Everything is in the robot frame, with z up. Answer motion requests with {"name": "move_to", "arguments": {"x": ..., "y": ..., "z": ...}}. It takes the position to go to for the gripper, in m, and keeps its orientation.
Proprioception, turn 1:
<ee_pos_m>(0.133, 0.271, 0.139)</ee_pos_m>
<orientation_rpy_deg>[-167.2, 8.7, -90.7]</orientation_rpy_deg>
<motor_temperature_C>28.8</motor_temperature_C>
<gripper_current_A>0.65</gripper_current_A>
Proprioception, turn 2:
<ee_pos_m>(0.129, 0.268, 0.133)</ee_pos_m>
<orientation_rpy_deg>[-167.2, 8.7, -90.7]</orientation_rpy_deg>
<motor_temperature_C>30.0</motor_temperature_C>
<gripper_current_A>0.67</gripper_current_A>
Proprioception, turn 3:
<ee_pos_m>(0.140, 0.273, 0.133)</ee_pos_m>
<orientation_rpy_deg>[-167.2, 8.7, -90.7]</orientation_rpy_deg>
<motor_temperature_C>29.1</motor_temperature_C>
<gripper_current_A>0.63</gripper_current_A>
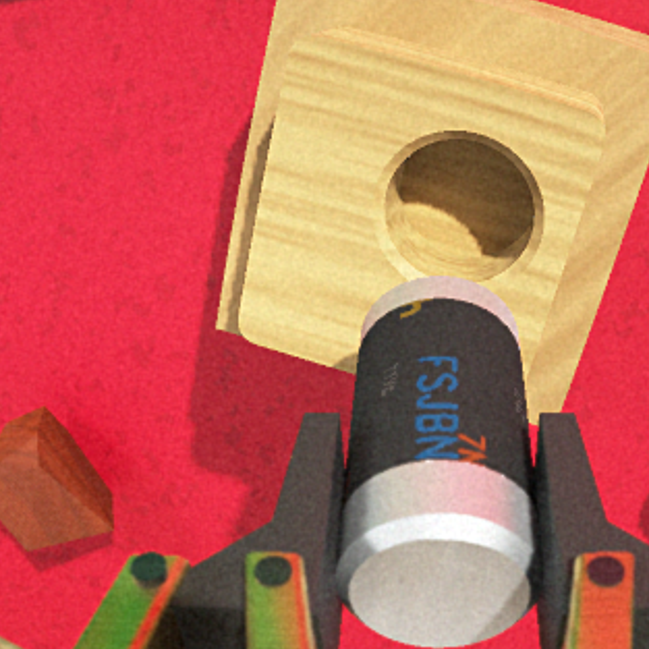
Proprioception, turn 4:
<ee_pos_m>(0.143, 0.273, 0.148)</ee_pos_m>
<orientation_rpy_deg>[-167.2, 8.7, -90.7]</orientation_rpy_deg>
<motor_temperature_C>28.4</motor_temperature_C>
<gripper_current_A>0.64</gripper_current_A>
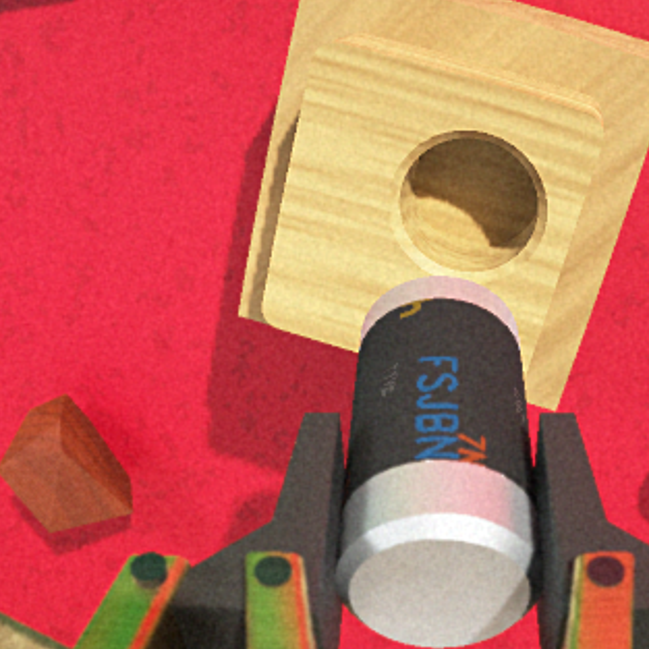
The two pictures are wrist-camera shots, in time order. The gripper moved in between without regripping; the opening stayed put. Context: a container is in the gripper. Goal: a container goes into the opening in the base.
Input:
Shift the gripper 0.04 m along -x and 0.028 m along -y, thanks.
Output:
{"name": "move_to", "arguments": {"x": 0.103, "y": 0.245, "z": 0.148}}
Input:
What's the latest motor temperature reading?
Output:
28.4 C
